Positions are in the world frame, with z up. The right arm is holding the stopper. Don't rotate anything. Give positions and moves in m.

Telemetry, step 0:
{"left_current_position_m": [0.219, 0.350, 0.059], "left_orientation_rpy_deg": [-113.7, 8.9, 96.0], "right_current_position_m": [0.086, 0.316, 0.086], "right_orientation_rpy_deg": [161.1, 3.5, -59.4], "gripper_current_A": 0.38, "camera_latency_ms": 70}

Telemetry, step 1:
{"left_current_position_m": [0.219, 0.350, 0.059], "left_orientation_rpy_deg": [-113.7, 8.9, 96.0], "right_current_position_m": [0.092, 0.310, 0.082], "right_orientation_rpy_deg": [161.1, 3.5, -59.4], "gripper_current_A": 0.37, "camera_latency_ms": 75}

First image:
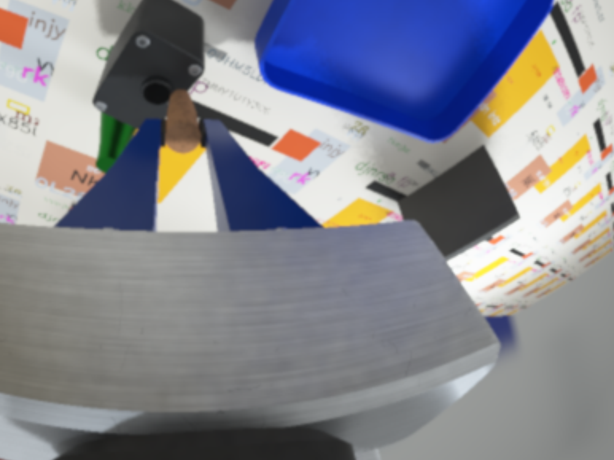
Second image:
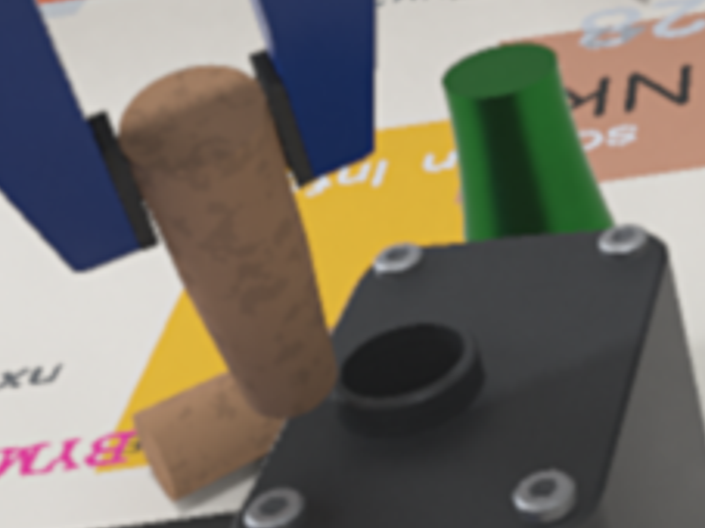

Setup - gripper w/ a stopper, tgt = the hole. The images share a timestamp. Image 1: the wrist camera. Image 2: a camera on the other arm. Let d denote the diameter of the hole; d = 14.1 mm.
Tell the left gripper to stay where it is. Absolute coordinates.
[0.219, 0.350, 0.059]

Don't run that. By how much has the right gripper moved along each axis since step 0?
[0.006, -0.006, -0.004]
